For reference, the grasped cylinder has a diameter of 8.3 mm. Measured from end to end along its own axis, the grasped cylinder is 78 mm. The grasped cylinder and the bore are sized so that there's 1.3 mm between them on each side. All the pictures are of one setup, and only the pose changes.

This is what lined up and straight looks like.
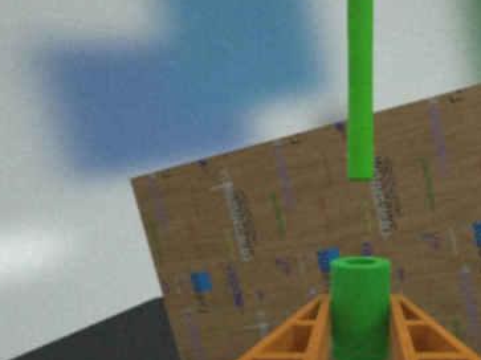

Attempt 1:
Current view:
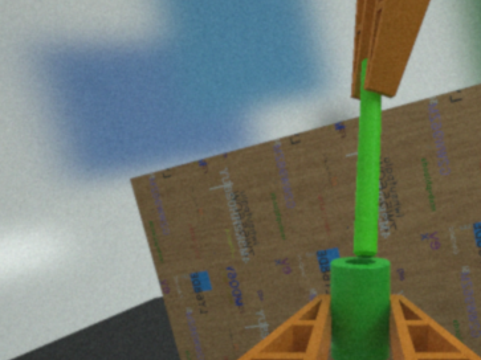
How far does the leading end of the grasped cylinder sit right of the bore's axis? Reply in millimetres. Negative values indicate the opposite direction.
+2

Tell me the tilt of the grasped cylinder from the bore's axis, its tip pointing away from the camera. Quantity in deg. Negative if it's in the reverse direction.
-21

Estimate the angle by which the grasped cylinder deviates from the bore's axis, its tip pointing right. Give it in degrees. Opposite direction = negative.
-2
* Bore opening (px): (360, 261)
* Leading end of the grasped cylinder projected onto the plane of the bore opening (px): (365, 259)
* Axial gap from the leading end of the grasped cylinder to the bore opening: 1 mm

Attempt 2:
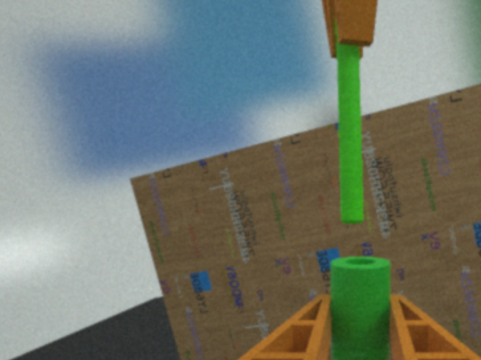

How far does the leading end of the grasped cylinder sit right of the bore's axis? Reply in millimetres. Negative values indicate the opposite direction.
-3

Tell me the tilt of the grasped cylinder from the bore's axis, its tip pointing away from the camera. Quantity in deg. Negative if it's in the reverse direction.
-6

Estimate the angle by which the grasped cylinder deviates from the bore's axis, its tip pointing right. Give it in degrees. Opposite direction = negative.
+1
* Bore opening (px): (360, 261)
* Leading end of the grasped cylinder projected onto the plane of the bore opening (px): (352, 255)
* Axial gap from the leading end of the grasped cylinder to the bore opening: 12 mm

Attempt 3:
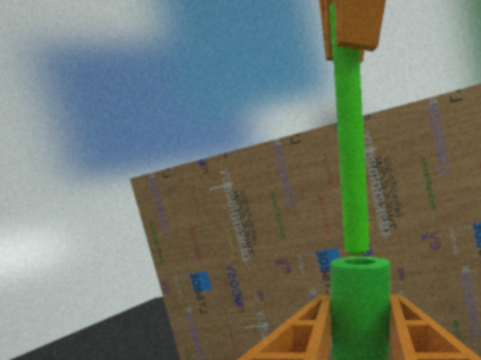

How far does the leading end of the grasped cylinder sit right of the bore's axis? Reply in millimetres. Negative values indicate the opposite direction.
-1

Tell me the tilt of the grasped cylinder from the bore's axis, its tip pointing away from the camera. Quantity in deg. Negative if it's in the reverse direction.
+5

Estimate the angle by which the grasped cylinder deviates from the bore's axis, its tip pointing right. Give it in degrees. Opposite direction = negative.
+3
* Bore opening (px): (360, 261)
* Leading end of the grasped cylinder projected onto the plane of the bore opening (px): (357, 261)
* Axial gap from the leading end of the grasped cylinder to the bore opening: 3 mm

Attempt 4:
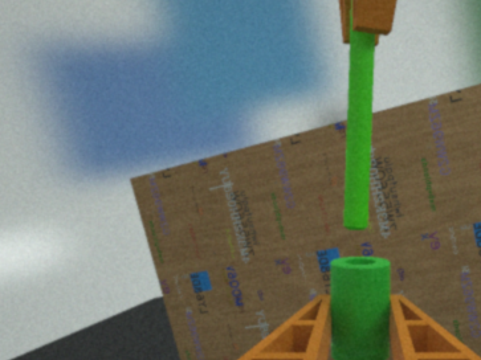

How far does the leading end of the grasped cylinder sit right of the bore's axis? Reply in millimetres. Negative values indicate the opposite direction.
-2

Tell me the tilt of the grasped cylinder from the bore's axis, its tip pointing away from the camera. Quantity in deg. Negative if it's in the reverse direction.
0

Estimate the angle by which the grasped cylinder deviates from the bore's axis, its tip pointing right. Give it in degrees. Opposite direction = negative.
-2
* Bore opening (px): (360, 261)
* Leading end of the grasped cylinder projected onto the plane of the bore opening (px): (355, 260)
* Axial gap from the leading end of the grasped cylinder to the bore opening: 11 mm
